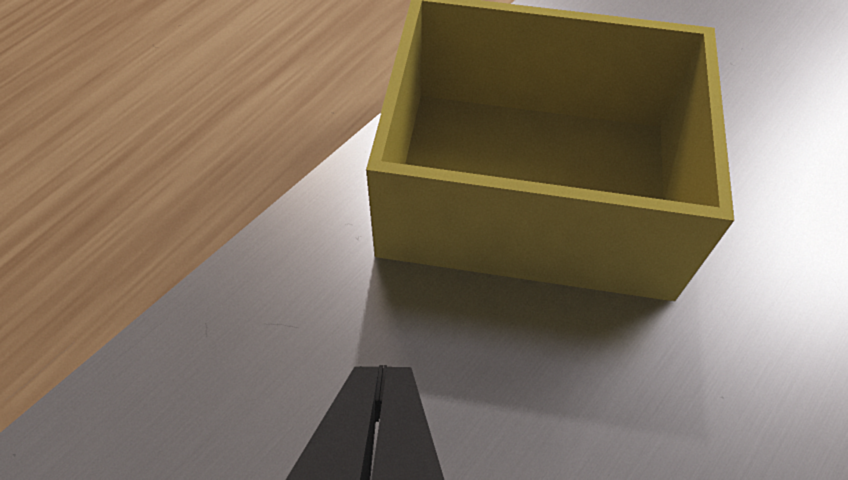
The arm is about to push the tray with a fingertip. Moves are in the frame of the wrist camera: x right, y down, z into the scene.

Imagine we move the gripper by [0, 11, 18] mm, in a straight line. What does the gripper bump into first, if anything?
Nothing

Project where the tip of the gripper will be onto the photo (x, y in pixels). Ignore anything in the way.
[385, 399]
